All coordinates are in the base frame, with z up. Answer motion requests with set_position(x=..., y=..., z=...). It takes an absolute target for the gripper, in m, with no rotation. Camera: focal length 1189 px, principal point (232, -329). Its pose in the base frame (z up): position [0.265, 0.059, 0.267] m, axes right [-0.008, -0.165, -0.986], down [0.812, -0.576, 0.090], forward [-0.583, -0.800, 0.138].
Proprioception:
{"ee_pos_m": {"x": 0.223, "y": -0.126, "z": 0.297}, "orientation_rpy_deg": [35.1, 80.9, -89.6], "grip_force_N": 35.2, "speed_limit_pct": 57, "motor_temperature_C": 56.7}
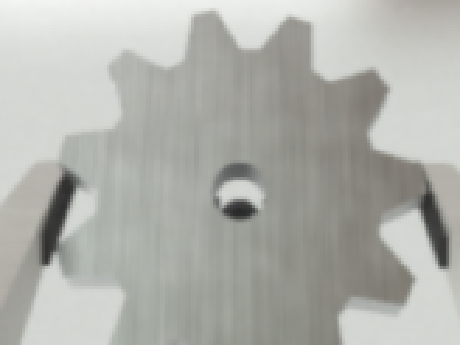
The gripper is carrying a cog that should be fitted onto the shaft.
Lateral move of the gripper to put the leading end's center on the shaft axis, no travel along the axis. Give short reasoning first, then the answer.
Now at {"x": 0.223, "y": -0.126, "z": 0.297}
Move by {"x": 0.002, "y": 0.000, "z": 0.000}
x: 0.223 + 0.002 = 0.225
y: -0.126 + 0.000 = -0.126
z: 0.297 + 0.000 = 0.297
Answer: set_position(x=0.225, y=-0.126, z=0.297)
